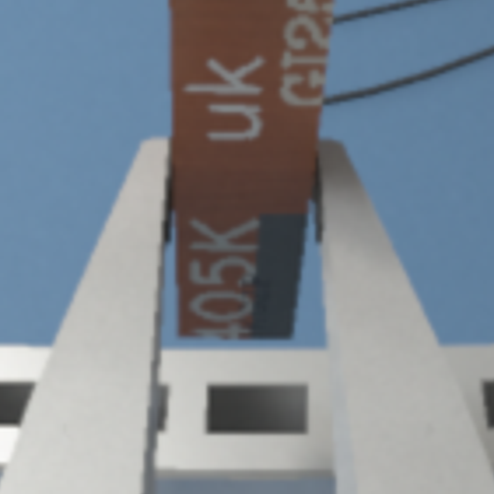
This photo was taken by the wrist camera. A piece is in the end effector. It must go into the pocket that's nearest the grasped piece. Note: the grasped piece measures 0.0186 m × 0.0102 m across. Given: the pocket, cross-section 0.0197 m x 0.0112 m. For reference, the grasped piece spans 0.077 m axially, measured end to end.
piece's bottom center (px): (235, 315)
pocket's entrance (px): (256, 408)
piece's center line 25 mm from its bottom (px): (239, 214)
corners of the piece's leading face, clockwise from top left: (179, 289), (290, 291), (292, 340), (177, 339)
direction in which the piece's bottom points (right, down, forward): [-0.02, 0.71, 0.70]
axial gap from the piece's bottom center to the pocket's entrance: 32.4 mm
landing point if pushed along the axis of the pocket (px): (242, 415)
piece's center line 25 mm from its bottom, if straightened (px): (227, 212)
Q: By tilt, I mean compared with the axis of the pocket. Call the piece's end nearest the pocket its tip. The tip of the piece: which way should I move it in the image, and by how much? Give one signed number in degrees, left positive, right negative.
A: -4.0°
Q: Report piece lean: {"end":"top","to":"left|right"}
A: {"end":"top","to":"right"}
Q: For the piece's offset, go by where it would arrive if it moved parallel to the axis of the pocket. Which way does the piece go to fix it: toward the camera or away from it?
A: Away from the camera, 1.3 mm.
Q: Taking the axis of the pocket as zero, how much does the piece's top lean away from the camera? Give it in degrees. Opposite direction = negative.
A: -1.2
